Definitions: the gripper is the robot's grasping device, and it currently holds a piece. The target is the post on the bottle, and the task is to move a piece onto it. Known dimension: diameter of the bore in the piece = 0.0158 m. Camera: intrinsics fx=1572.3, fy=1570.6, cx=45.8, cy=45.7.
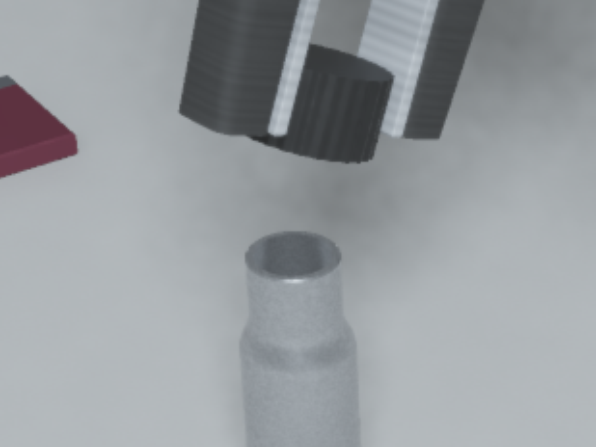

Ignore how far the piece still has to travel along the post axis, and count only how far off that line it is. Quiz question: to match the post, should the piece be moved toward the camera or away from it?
Toward it
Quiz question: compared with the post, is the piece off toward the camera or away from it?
Away from it
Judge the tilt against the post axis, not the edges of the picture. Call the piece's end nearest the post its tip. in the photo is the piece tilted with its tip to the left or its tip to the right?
left
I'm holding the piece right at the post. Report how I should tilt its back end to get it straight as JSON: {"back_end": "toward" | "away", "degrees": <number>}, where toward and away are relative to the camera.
{"back_end": "toward", "degrees": 14}
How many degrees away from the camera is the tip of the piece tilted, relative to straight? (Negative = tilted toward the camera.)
-14°
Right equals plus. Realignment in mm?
-1.9 mm
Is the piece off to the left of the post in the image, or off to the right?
It's off to the right.
